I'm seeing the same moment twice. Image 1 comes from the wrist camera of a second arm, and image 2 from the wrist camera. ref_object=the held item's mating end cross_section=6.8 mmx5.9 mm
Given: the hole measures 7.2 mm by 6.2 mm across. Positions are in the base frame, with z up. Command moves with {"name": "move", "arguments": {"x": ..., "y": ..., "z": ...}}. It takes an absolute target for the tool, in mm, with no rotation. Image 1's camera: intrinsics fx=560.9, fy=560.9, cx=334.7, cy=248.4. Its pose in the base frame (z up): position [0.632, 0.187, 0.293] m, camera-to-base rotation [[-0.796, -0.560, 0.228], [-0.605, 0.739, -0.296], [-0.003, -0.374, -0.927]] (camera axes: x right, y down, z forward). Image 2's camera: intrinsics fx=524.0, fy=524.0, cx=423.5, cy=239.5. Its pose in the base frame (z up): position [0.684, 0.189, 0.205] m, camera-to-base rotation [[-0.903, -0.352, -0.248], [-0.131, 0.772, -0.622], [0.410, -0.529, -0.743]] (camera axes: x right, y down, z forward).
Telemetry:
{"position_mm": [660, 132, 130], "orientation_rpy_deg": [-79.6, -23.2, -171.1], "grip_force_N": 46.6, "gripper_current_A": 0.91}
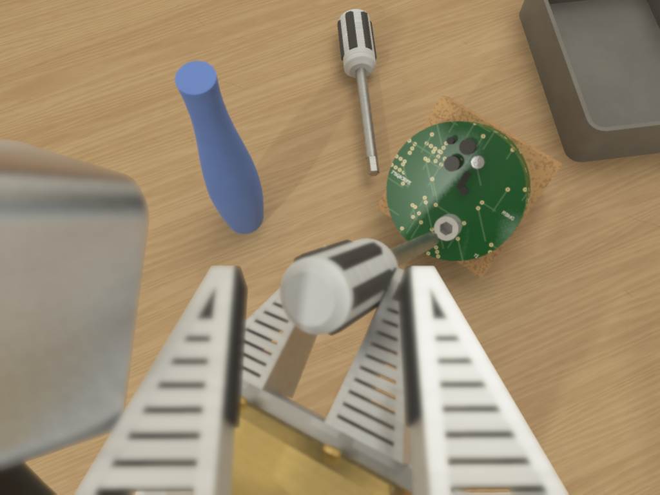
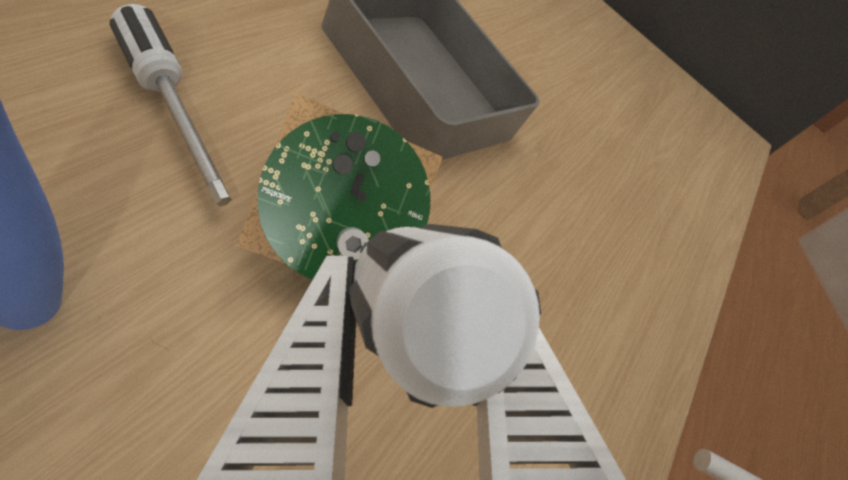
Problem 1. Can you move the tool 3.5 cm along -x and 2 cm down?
{"name": "move", "arguments": {"x": 625, "y": 132, "z": 110}}

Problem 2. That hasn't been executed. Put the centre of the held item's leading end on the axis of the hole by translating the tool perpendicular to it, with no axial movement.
{"name": "move", "arguments": {"x": 661, "y": 134, "z": 128}}
